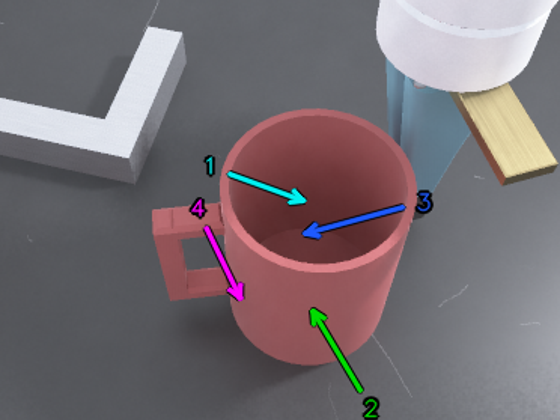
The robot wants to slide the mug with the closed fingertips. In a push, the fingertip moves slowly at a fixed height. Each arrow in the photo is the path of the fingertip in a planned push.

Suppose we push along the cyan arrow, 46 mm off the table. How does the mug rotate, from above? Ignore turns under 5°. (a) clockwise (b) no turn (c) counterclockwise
a

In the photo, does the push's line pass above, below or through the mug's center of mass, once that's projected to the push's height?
Above it

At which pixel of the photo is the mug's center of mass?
(297, 253)

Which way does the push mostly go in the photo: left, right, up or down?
right
